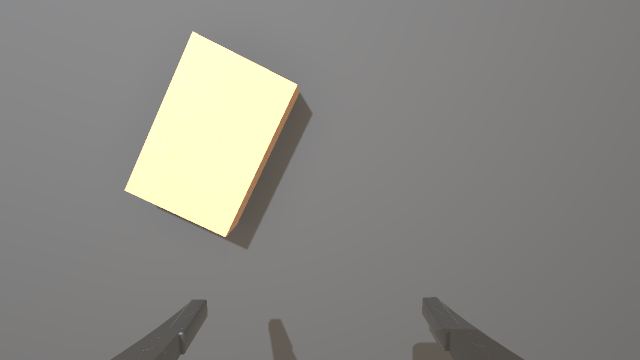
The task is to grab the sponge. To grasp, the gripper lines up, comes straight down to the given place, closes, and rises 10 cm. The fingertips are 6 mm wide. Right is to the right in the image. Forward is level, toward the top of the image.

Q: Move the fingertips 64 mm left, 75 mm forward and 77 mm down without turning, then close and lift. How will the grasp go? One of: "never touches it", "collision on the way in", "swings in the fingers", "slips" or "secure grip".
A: secure grip
